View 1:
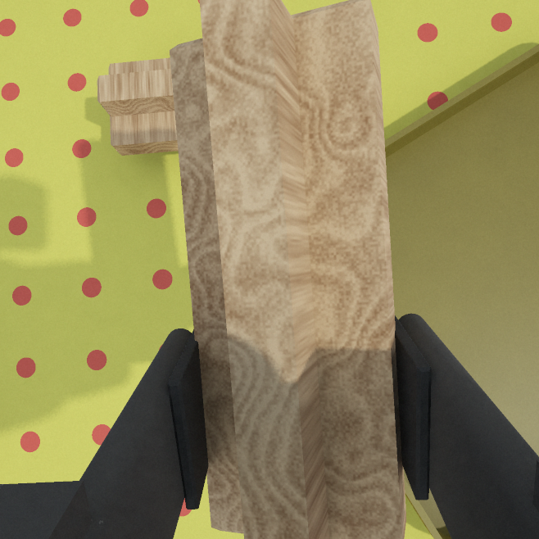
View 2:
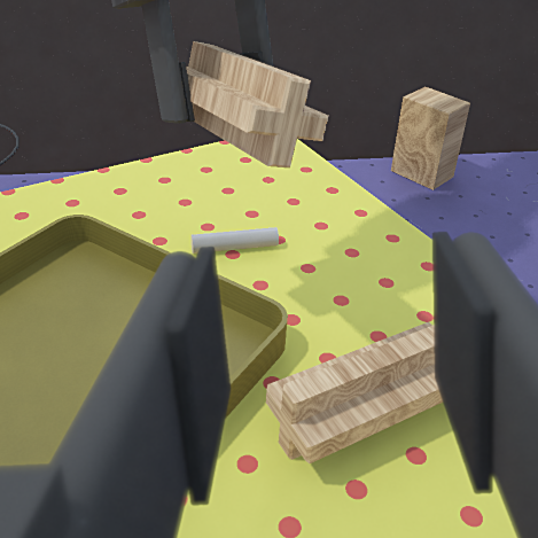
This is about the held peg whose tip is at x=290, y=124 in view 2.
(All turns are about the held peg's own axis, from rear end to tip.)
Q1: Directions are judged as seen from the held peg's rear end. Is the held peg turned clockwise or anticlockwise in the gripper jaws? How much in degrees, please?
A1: 17° anticlockwise
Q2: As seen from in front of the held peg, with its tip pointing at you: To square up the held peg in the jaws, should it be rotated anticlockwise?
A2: yes
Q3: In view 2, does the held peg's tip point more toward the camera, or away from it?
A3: toward
